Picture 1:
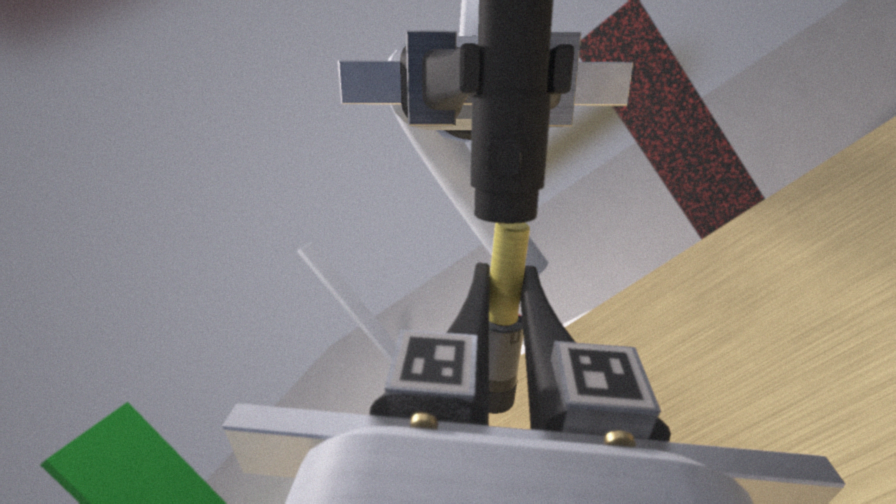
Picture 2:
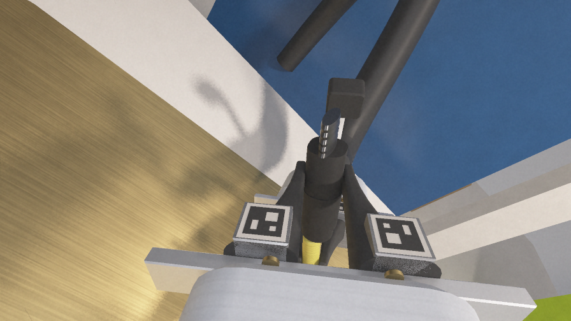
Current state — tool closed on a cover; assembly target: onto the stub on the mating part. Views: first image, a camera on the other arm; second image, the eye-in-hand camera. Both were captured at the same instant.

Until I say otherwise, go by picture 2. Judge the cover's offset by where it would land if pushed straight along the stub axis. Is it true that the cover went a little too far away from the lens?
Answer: Yes
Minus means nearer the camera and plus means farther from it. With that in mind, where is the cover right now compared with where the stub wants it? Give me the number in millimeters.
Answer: +2 mm
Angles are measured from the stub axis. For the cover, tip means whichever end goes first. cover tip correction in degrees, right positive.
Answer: 3
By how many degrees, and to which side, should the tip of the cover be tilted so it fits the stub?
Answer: 3° to the right
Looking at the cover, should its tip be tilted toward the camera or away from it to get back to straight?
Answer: toward
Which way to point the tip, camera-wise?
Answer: Toward the camera.
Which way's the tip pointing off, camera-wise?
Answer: Away from the camera.
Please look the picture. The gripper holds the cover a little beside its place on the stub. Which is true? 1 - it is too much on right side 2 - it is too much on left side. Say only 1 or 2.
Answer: 1
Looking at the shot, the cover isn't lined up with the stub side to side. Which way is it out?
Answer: Right
